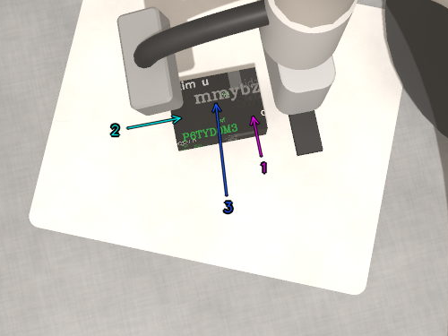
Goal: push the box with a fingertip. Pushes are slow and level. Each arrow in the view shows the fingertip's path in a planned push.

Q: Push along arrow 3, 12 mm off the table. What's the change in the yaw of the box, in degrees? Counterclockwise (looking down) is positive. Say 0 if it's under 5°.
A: 0
